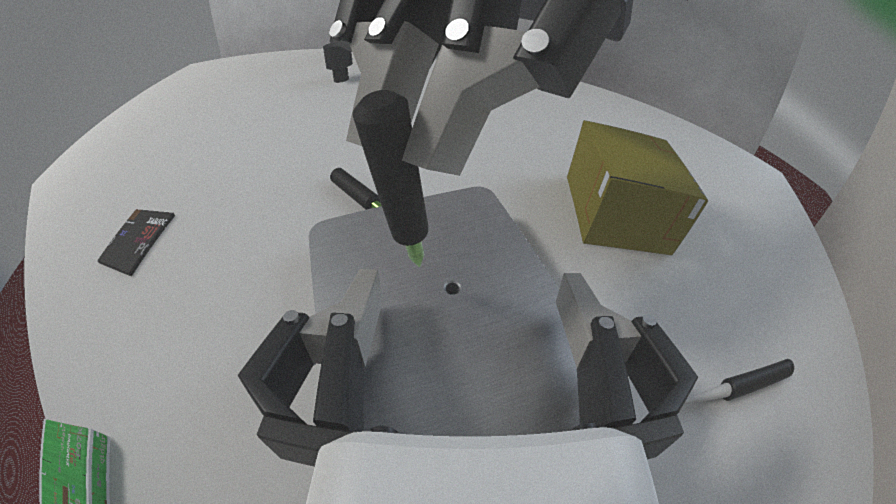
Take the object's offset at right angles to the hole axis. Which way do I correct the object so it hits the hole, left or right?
right
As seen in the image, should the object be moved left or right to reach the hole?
Right
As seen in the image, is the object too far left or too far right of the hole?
Too far left
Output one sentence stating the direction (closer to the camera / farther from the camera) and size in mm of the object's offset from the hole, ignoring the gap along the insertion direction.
The object is 1.3 mm closer to the camera.
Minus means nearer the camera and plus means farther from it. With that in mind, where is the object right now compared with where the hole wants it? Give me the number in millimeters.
-1.3 mm
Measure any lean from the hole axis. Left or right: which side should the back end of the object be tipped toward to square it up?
Right
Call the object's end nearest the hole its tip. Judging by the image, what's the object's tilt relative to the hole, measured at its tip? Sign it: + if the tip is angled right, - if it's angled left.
4°
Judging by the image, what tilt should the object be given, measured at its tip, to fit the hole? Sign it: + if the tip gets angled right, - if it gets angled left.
-4°
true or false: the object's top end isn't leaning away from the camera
true
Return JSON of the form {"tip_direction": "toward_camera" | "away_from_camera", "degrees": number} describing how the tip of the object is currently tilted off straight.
{"tip_direction": "away_from_camera", "degrees": 10}
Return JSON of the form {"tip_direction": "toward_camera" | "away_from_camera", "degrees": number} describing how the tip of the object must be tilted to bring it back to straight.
{"tip_direction": "toward_camera", "degrees": 10}
